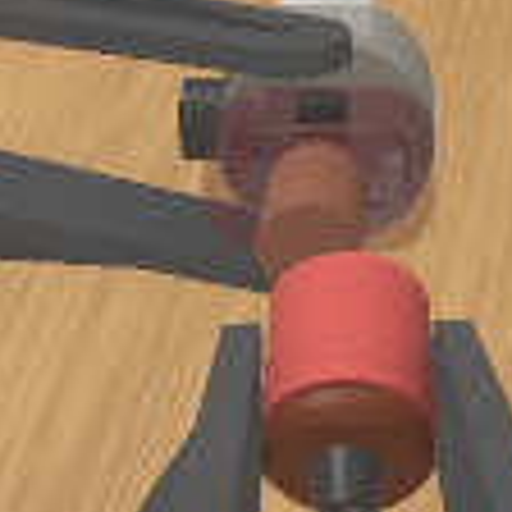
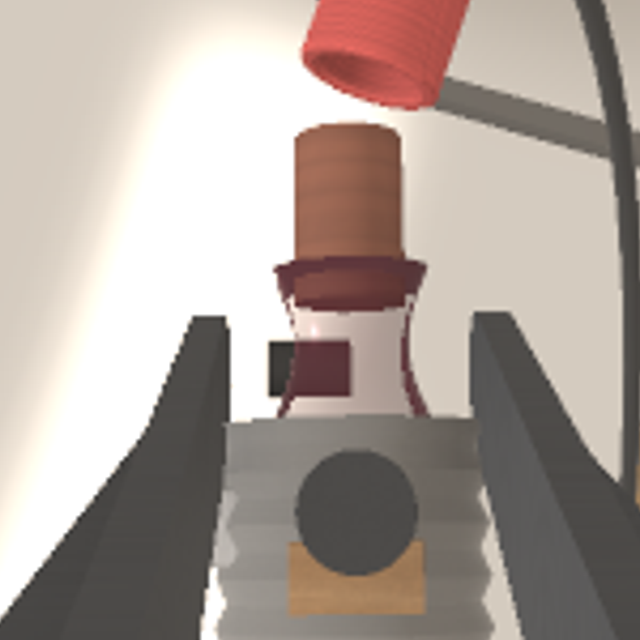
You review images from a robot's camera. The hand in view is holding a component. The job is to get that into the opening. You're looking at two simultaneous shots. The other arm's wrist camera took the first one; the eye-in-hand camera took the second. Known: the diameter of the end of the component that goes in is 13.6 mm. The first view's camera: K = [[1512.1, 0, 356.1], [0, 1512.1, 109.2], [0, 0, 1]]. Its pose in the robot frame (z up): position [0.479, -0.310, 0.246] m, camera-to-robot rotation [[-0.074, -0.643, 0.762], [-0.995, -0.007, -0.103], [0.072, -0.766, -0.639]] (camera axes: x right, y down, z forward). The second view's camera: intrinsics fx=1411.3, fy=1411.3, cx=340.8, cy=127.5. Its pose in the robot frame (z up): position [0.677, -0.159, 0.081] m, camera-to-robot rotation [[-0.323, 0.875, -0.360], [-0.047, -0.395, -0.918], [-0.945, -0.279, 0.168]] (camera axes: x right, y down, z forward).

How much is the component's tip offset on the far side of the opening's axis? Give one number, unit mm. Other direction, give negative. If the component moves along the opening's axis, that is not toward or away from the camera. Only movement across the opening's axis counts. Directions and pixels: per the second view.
-5.3

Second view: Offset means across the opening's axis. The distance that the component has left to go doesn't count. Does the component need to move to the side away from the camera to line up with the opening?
Yes

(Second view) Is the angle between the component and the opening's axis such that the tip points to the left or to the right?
Left

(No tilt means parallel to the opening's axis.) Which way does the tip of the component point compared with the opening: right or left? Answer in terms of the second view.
Left
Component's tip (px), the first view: (309, 251)
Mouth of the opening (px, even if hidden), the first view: (349, 305)
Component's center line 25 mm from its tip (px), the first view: (321, 173)
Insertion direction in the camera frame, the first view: [-0.01, 0.64, -0.77]
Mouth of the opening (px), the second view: (367, 80)
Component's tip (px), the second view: (347, 135)
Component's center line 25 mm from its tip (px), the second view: (350, 333)
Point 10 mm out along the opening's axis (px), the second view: (343, 149)
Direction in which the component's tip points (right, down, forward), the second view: [-0.01, -0.96, 0.27]
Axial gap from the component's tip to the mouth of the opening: 9.7 mm
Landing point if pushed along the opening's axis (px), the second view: (371, 67)
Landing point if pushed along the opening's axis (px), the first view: (306, 308)
